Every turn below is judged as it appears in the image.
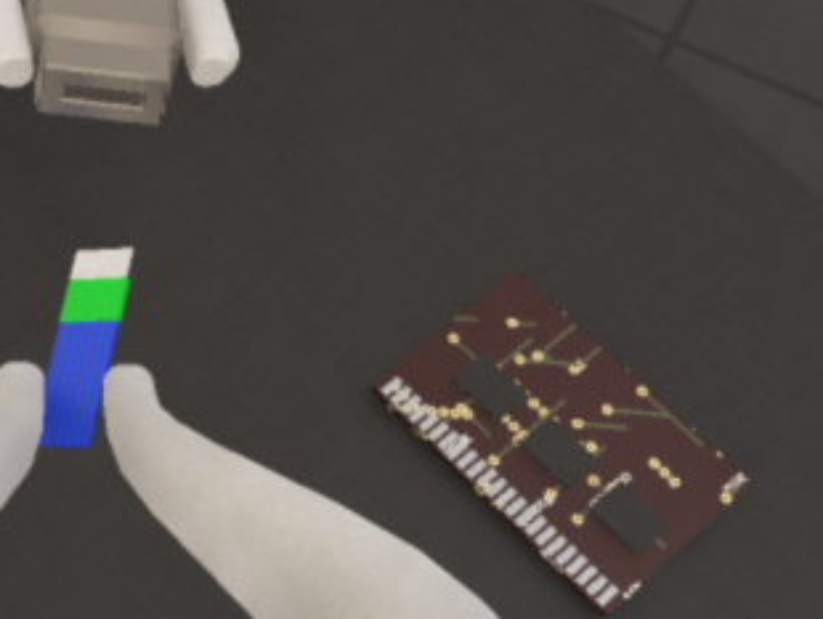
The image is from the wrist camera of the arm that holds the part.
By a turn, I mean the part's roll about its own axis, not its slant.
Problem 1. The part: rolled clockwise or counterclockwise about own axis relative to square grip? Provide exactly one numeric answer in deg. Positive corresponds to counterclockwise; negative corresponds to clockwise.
30
